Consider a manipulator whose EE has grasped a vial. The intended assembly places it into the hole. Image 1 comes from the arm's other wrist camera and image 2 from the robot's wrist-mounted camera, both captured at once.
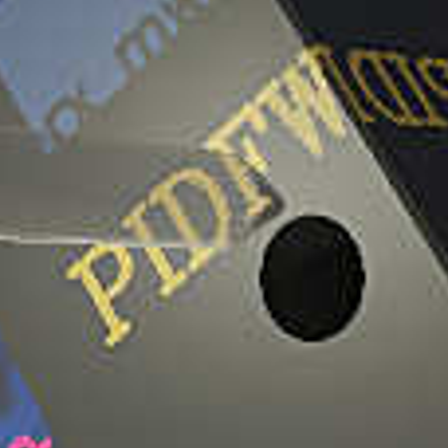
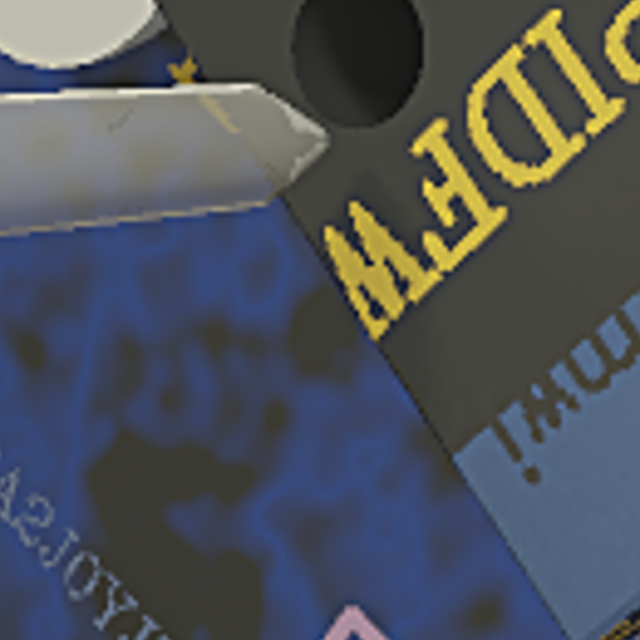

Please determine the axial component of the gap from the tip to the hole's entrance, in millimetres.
5.3 mm
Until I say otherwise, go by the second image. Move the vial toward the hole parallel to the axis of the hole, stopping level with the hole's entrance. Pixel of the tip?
[361, 140]
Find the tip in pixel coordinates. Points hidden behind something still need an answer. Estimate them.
[315, 140]
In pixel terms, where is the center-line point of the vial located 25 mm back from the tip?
[60, 160]
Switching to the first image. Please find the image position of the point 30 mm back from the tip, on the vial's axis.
[28, 185]
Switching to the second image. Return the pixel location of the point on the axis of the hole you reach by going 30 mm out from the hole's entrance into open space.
[60, 31]
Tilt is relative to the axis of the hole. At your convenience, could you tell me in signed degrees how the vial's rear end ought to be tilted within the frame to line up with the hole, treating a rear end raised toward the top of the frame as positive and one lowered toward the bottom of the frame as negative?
+3°
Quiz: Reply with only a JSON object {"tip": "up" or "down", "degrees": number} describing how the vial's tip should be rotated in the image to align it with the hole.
{"tip": "down", "degrees": 3}
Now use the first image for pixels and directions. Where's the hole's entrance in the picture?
[311, 278]
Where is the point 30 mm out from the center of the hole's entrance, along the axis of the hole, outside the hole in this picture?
[75, 291]
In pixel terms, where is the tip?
[274, 205]
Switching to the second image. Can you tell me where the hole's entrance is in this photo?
[357, 48]
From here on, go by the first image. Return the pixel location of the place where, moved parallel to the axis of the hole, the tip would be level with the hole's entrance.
[311, 204]
